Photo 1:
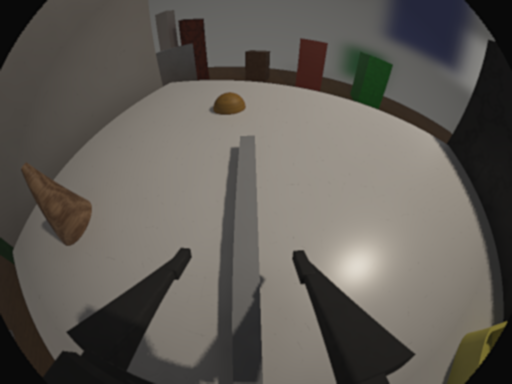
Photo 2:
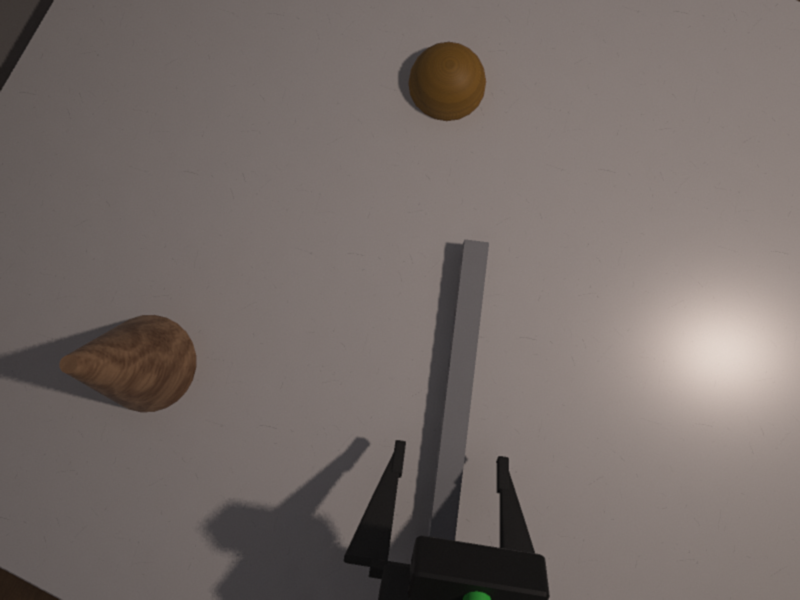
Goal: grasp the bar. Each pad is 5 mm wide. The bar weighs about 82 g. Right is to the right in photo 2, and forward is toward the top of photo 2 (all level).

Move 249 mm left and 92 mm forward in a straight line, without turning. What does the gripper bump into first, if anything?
The cone
